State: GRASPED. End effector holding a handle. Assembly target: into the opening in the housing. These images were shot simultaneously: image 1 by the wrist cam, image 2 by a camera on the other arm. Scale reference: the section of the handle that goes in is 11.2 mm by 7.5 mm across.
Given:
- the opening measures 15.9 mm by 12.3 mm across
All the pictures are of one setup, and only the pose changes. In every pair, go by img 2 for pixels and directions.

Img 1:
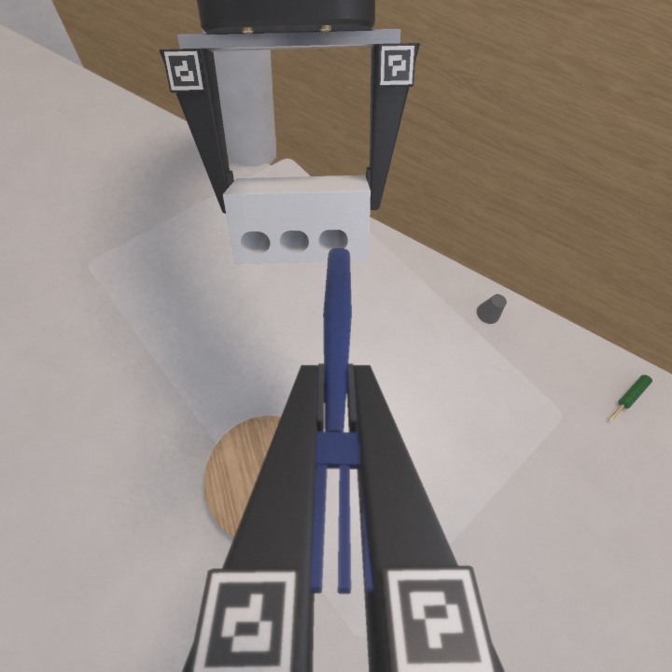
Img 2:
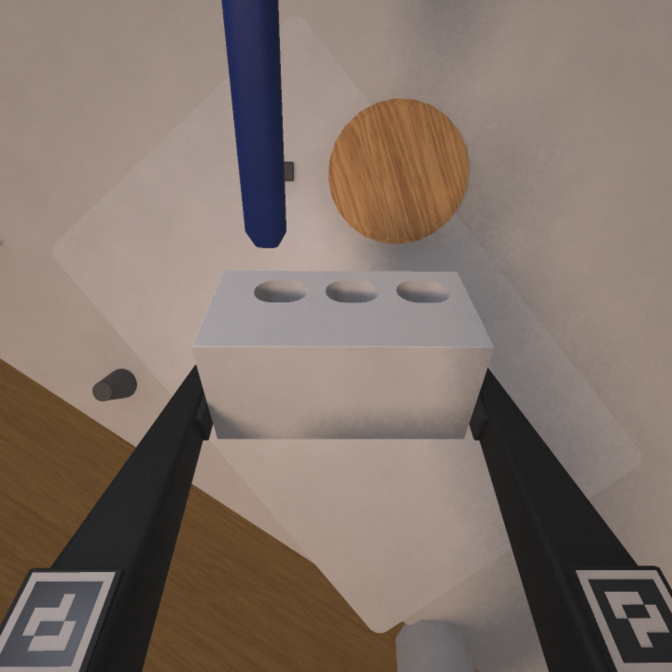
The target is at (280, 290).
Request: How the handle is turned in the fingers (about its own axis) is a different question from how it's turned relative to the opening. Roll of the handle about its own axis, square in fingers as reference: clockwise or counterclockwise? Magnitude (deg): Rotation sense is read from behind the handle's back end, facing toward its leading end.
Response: 0°
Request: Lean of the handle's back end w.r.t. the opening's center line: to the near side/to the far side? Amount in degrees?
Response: Far side, 1°
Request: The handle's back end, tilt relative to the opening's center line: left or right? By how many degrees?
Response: Right, 2°
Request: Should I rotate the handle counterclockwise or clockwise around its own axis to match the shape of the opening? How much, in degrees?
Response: Counterclockwise, 2°

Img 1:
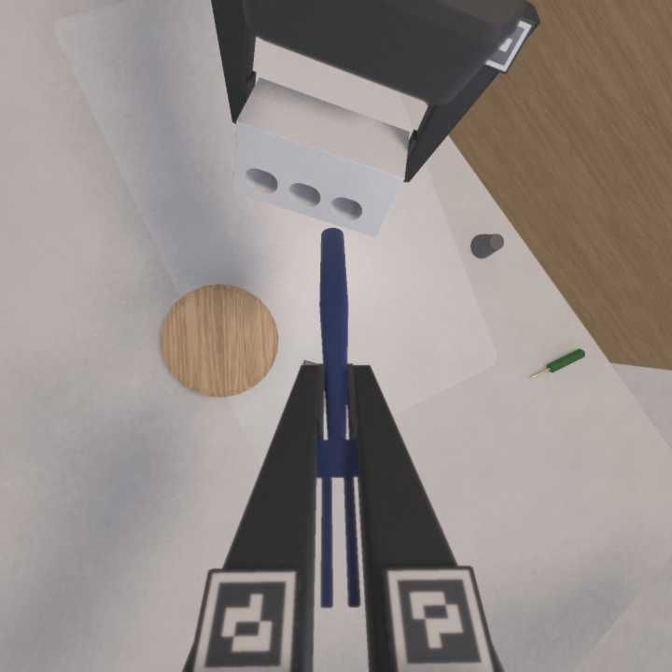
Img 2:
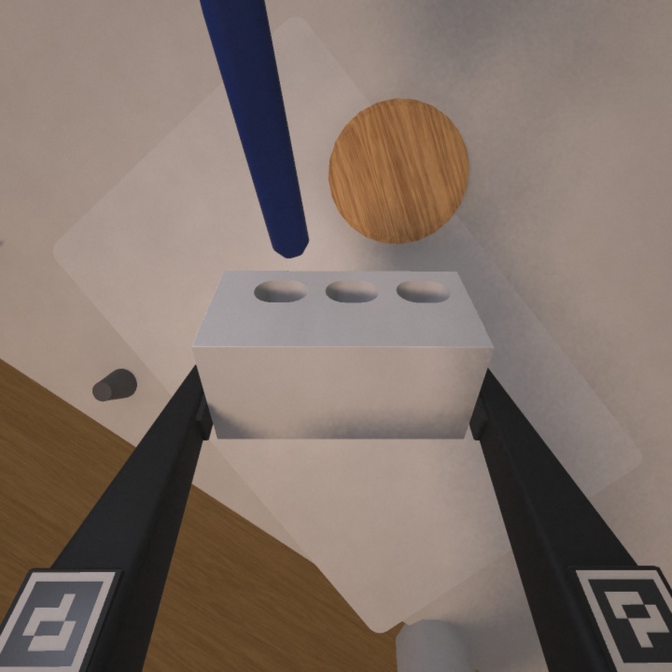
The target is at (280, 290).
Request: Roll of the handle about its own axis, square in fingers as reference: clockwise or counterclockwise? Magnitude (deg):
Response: Counterclockwise, 2°
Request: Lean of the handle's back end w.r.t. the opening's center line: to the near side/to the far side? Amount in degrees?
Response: Near side, 18°
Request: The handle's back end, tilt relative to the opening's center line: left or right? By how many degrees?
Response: Left, 8°
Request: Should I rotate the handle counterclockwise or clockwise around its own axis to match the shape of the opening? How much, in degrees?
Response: Clockwise, 17°

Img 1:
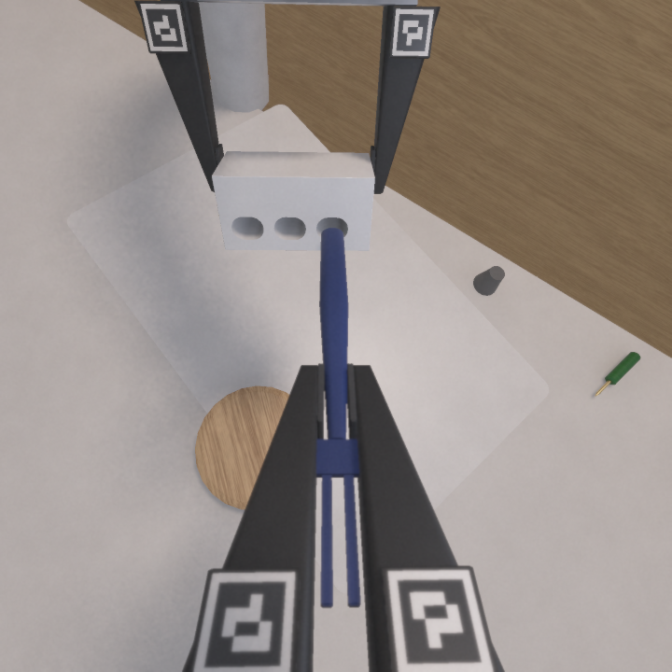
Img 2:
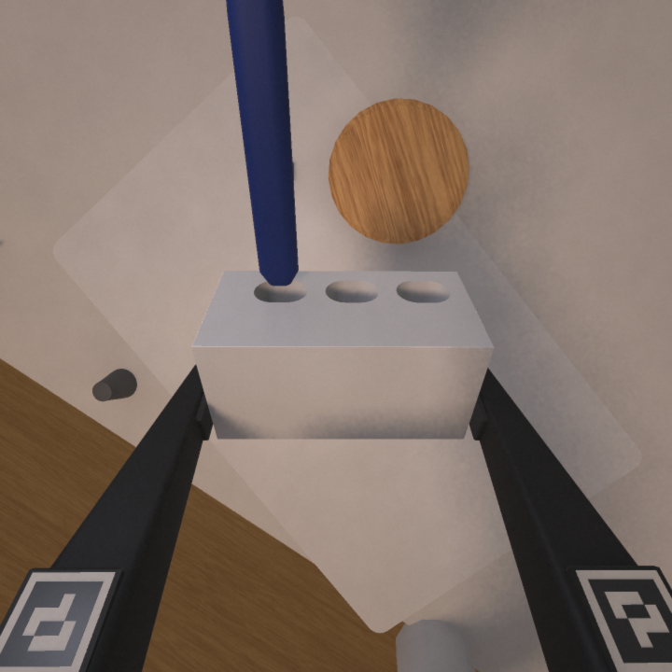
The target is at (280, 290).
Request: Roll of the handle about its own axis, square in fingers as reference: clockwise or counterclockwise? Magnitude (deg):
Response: 0°
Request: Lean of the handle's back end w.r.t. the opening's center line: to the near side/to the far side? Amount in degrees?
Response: 0°
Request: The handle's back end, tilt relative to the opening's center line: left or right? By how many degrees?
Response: 0°
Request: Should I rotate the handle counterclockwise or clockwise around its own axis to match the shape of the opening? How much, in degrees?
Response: 0°
